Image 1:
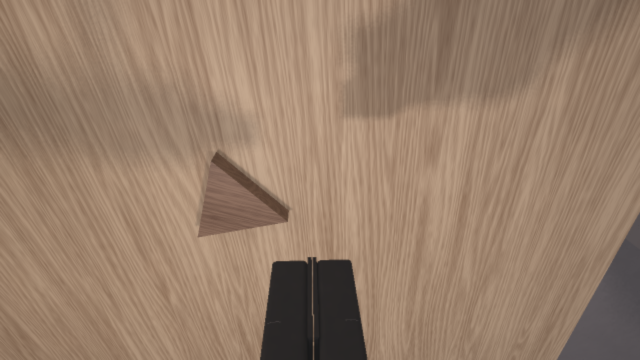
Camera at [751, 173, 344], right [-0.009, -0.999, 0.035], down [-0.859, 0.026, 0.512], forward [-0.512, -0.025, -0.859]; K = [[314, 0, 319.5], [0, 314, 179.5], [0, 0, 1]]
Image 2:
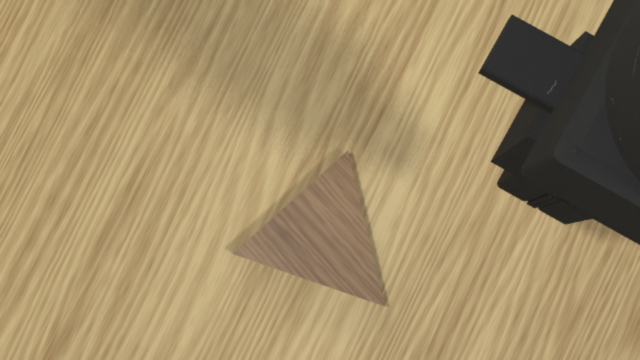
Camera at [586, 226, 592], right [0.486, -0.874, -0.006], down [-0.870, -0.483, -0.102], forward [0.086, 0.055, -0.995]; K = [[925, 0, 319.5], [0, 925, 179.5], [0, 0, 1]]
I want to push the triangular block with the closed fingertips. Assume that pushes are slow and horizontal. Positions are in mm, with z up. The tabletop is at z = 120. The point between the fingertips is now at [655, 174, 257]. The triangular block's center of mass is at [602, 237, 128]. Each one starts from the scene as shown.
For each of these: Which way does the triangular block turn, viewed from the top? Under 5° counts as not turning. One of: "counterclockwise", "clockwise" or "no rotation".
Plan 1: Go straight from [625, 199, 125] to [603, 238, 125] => no rotation
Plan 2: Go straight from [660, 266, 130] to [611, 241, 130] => clockwise
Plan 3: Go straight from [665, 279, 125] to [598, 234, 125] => clockwise
